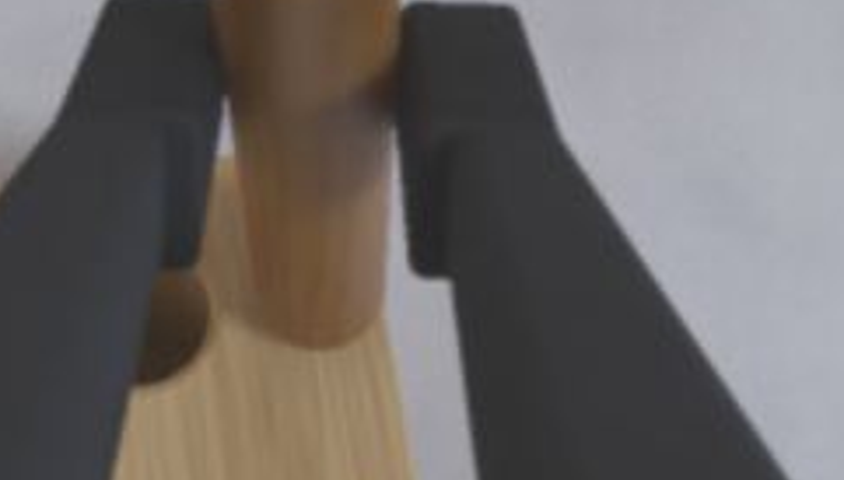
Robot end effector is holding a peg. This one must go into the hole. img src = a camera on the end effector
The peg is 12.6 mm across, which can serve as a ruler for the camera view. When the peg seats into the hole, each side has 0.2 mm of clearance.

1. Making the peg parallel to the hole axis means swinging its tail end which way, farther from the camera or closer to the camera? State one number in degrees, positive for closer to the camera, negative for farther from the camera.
1
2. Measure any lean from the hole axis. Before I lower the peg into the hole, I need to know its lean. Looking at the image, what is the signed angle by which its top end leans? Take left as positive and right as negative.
2°
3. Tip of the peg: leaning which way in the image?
Right
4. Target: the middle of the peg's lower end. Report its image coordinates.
(319, 283)
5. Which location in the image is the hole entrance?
(141, 312)
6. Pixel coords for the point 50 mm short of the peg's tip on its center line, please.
(308, 20)
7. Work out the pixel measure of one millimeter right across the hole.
10.7
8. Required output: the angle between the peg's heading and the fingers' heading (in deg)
50°
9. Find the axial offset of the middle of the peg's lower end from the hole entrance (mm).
2.3 mm
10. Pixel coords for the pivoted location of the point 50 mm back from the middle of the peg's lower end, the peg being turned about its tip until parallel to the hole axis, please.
(335, 24)
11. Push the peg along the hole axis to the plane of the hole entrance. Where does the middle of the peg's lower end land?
(319, 292)
